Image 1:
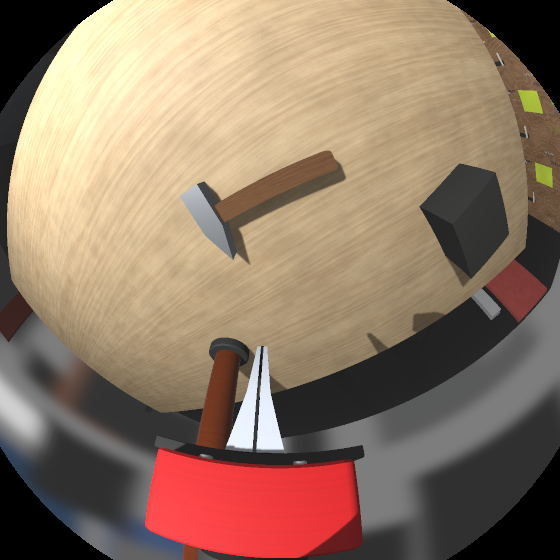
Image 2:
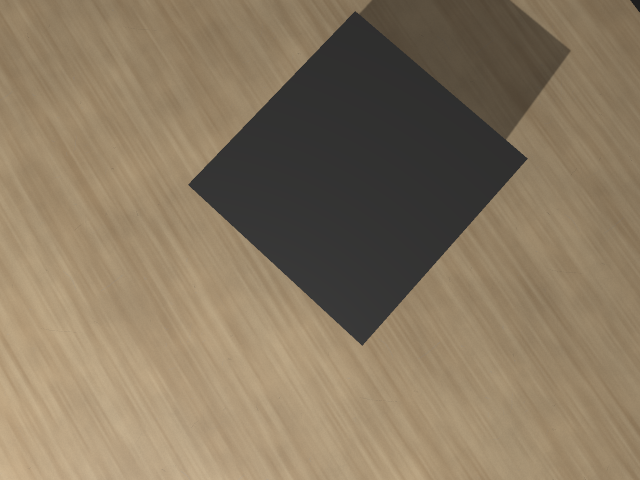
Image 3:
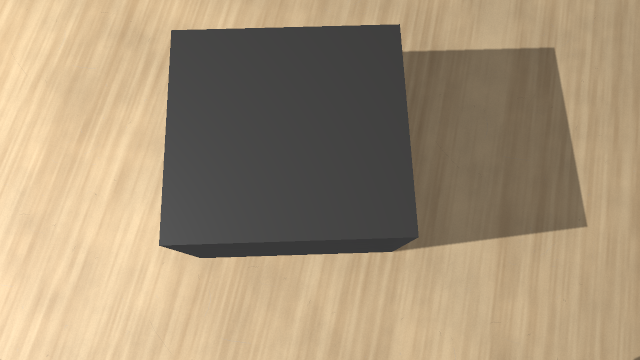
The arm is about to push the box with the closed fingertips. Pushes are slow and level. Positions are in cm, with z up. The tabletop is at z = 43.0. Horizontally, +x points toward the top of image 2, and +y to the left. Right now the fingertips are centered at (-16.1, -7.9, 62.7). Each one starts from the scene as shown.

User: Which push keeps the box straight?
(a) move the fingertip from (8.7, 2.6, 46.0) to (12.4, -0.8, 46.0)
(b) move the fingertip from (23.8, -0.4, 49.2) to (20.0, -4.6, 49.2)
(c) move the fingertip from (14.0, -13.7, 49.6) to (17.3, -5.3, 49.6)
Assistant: (a)

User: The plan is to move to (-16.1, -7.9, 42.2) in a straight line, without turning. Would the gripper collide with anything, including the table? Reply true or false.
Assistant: true

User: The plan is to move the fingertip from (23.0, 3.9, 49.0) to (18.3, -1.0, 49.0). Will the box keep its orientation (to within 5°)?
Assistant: Yes.
